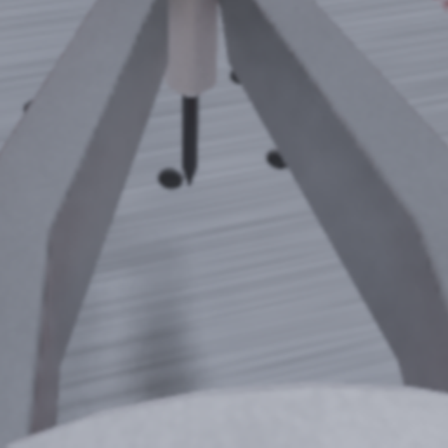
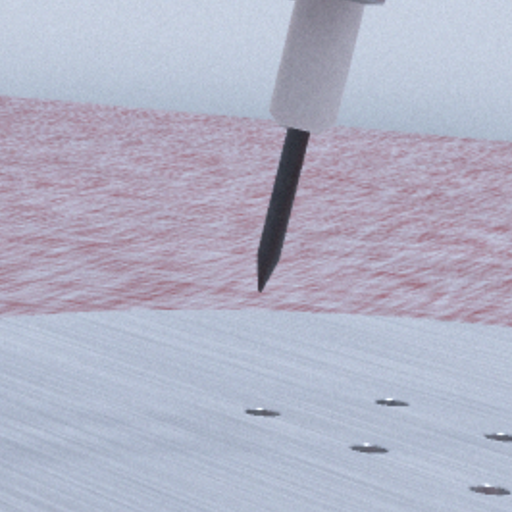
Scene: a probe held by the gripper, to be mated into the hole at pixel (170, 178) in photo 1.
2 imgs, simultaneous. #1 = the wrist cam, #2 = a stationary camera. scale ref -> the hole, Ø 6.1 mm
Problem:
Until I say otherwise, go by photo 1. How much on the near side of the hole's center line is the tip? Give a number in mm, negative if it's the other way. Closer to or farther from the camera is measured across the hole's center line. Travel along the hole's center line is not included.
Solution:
20.6

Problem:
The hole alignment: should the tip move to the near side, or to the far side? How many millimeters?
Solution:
20.6 mm to the far side

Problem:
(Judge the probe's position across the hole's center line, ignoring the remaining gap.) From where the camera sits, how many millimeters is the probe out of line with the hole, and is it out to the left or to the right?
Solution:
4.3 mm, to the right

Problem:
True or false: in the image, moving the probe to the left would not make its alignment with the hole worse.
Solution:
True
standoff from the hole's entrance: 24.9 mm
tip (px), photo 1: (189, 185)
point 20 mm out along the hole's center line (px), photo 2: (380, 322)
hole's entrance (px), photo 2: (369, 448)
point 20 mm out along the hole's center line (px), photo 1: (177, 122)
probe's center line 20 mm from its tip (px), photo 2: (291, 162)

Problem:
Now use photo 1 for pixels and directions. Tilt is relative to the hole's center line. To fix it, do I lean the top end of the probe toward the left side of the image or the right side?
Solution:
Right side

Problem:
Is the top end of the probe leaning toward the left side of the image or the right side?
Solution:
Left side
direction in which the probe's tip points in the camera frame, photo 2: [-0.22, 0.97, 0.09]
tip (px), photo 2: (259, 291)

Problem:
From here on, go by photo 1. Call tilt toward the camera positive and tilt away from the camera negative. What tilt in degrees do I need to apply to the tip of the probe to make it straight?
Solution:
-10.9°

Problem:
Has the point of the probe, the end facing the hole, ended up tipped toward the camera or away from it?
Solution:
Toward the camera
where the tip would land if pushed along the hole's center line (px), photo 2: (246, 451)
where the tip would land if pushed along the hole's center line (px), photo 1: (179, 256)
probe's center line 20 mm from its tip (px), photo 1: (190, 107)

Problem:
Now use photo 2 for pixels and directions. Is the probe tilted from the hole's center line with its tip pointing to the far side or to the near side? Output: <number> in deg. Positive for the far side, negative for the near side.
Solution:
-8.6

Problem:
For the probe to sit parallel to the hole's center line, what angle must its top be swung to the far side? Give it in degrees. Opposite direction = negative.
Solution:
-8.6
